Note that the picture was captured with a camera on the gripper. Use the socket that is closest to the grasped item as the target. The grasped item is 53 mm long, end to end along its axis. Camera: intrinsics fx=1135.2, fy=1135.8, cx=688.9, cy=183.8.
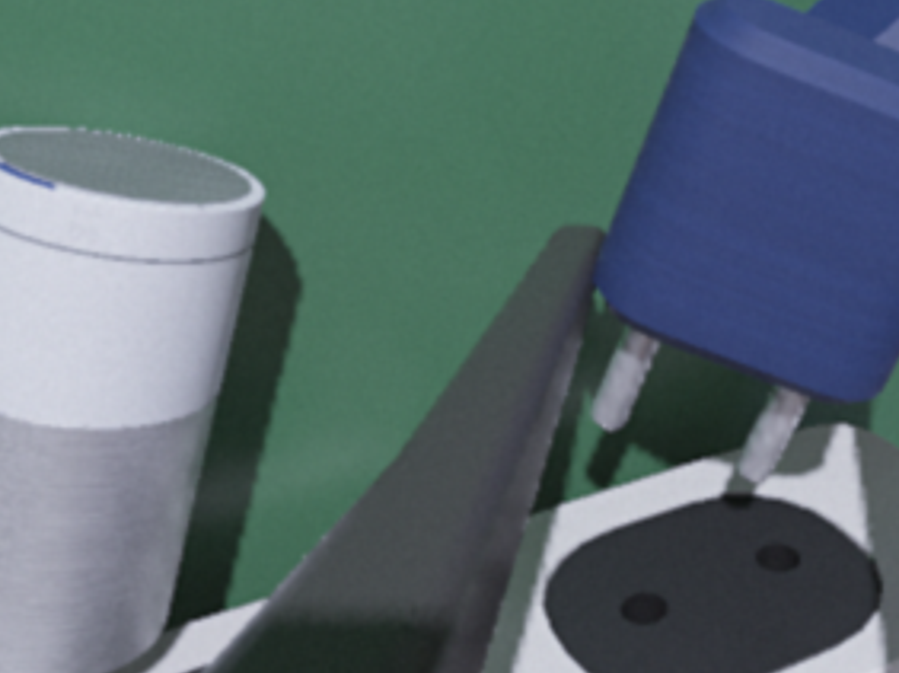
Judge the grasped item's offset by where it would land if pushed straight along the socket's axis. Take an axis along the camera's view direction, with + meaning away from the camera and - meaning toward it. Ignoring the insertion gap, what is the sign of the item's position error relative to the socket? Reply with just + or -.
+

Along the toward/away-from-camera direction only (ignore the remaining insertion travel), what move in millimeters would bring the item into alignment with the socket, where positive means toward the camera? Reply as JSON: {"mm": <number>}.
{"mm": 4.8}

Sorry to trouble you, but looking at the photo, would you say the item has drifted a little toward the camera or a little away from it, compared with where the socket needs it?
away

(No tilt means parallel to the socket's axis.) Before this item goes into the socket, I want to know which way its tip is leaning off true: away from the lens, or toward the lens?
Away from the lens

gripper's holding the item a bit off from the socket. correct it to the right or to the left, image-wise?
to the right

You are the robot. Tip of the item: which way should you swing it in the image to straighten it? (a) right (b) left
a

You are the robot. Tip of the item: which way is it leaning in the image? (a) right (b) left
b

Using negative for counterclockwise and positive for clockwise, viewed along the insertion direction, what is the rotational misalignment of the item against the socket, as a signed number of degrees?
+33°

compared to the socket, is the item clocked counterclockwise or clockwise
clockwise
